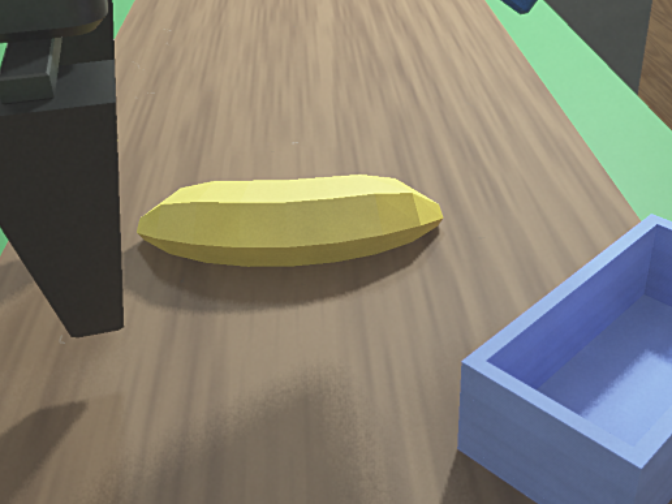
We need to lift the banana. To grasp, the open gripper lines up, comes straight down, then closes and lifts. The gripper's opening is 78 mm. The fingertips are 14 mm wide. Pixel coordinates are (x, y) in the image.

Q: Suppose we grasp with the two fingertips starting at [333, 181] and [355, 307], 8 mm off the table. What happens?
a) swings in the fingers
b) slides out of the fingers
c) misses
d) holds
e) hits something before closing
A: d
